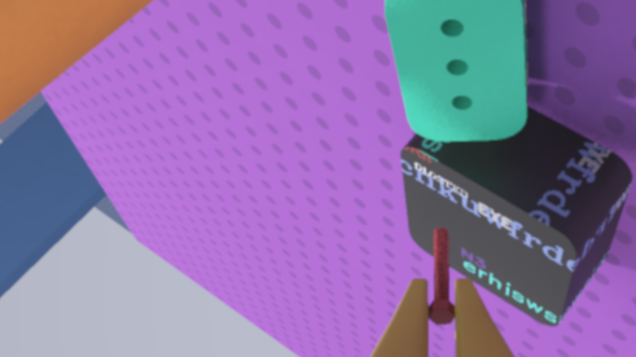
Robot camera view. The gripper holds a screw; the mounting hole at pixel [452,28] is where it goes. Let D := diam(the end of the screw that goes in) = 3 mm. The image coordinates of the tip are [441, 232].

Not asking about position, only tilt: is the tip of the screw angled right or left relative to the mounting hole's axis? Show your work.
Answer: Tip at [441, 232]
20 mm back along its center line: [441, 308]
If it were straight, that would be at [435, 322]
The difference has a component of 5.2 px right
At about 5.46 px/mm, that's 5.2 / 5.46 = 1.0 mm
Its rear end leans asin(1.0 / 20) = 3° that way, so its tip points left
=> left

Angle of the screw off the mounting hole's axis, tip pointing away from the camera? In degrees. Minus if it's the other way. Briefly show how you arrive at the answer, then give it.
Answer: If it were straight, the screw would be seen about 56° from end-on
It's seen about 43° from end-on
Its rear end leans 56 - 43 = 13° toward the camera, so its tip points away from the camera
=> +13

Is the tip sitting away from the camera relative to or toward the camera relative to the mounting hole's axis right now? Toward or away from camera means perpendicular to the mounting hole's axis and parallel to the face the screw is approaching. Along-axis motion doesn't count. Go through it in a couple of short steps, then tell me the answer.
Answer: Tip at [441, 232], mounting hole at [452, 28]
Gap along the axis ≈ 33.9 mm
Pushed straight in, it lands at [449, 101]
Its miss has a component of 73.5 px away from the camera
Scale that way ≈ 3.52 px/mm
Offset = 73.5 / 3.52 = 20.9 mm
=> away
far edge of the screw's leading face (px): [440, 237]
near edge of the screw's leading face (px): [441, 226]
